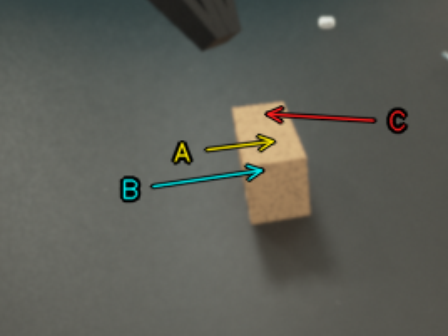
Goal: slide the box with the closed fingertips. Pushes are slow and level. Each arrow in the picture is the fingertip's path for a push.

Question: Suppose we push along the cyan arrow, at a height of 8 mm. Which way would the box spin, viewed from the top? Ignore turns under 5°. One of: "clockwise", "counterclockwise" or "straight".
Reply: straight

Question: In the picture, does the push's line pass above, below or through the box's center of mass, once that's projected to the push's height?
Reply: Through it

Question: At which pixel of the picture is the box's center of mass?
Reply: (268, 157)

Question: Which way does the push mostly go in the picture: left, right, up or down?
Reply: right
